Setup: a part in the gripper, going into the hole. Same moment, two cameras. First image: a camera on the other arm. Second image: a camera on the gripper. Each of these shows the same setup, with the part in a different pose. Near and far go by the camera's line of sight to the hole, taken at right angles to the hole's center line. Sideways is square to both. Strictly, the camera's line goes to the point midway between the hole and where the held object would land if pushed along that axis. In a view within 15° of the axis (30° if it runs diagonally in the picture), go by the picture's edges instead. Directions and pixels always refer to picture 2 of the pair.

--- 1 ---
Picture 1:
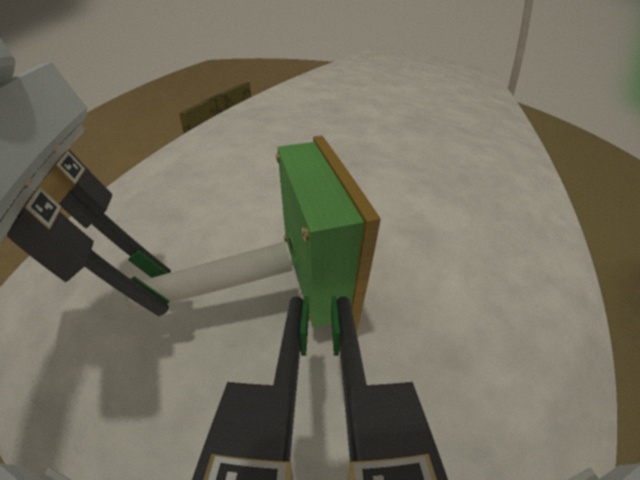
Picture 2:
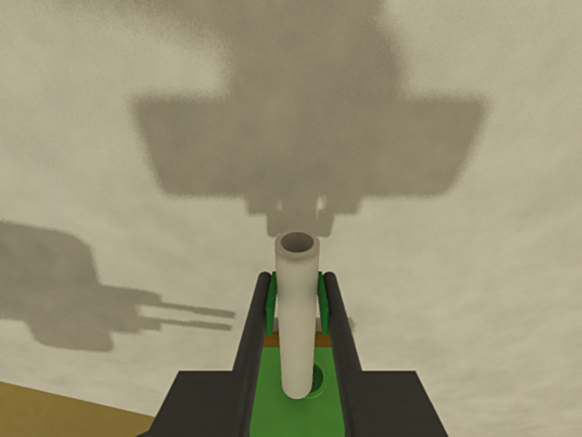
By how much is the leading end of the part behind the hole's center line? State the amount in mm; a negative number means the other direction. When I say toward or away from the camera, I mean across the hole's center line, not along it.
-5.6
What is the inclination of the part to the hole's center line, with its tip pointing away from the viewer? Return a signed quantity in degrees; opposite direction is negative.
-6
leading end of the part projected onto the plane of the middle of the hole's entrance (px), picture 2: (296, 384)
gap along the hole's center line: 3.5 mm

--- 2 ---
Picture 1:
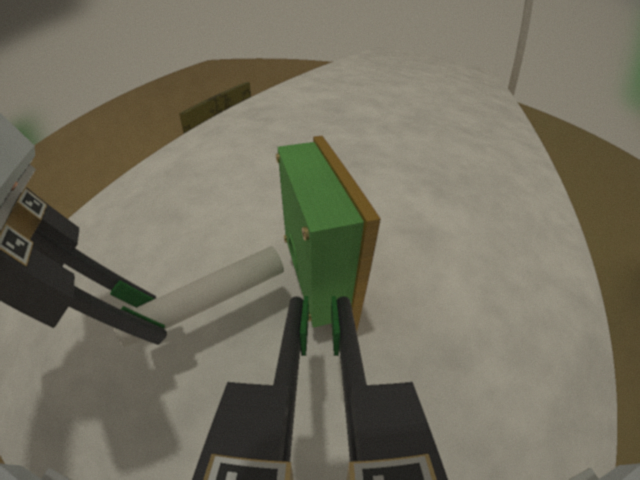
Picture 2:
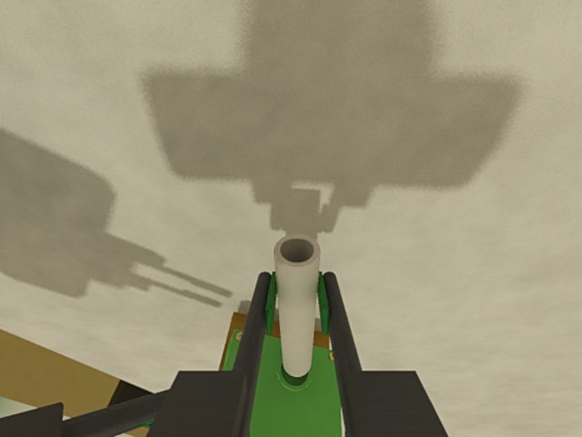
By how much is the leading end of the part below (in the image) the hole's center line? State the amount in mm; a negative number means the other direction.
-1.7
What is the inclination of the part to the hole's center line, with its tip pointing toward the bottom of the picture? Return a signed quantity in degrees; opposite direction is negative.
1
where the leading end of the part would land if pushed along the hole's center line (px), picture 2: (292, 367)
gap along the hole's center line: 11.1 mm

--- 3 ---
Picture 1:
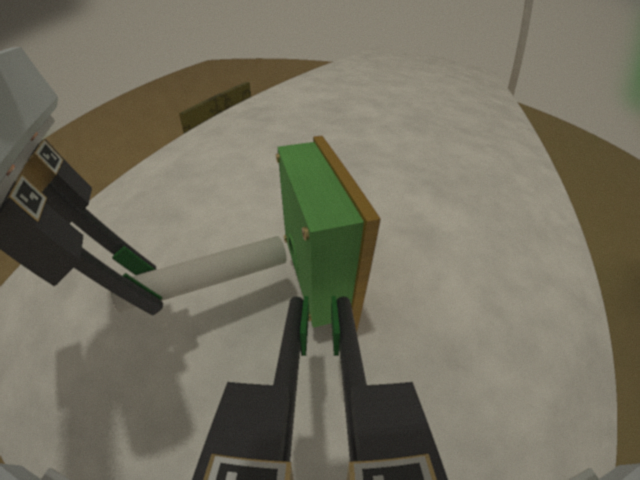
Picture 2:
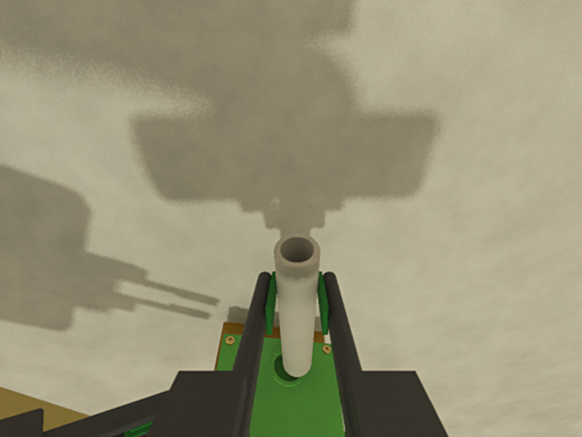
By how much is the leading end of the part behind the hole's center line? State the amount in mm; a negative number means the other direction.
1.9
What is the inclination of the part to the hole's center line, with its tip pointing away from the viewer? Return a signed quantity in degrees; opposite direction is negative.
11
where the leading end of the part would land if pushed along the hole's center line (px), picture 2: (294, 366)
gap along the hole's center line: 7.0 mm
